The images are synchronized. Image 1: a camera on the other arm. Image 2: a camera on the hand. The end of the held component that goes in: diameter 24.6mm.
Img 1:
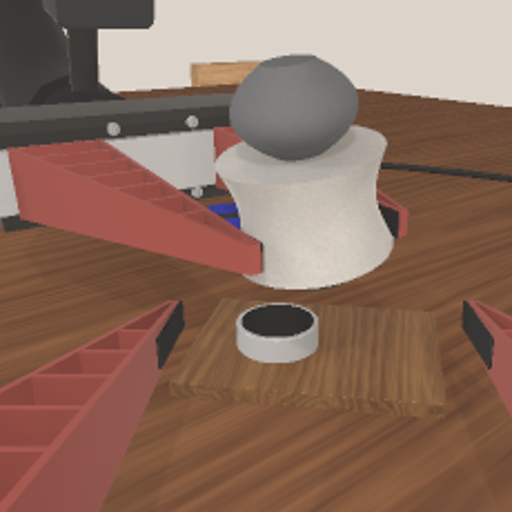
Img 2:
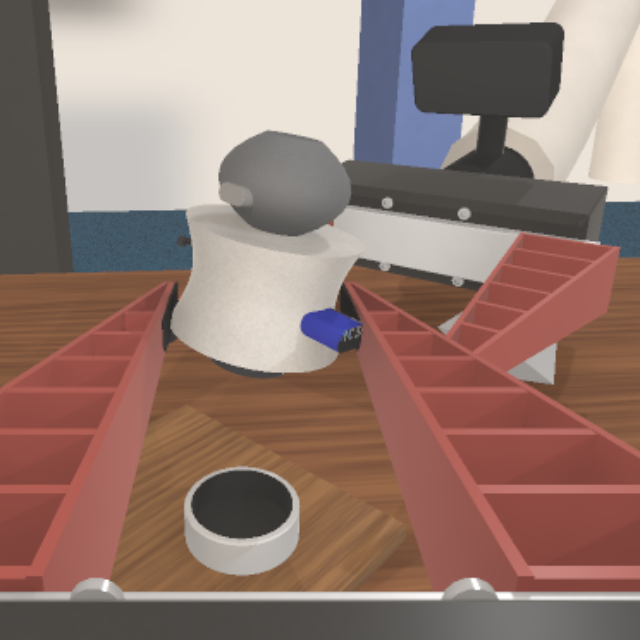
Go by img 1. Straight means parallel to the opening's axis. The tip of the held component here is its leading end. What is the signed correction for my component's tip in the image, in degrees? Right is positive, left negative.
-8°
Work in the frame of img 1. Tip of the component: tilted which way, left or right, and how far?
8° to the right
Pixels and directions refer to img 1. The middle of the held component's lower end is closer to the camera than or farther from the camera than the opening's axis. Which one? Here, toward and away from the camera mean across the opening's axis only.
Closer
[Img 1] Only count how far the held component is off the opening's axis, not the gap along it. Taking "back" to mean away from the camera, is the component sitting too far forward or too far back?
too far forward
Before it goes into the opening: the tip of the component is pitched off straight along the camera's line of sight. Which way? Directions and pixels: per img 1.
Away from the lens
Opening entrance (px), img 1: (277, 320)
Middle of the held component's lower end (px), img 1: (316, 270)
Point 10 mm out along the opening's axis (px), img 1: (277, 294)
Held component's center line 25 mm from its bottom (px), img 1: (305, 192)
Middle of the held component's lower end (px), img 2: (248, 357)
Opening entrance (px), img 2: (241, 501)
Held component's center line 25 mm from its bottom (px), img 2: (266, 271)
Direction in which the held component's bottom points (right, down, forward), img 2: [-0.18, 0.94, 0.29]
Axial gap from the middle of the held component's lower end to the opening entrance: 27.5 mm
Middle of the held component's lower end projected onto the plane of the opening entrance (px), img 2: (248, 444)
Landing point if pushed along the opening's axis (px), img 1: (315, 350)
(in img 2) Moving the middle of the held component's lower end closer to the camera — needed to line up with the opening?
Yes
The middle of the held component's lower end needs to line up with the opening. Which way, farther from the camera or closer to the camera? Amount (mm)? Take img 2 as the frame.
24.6 mm closer
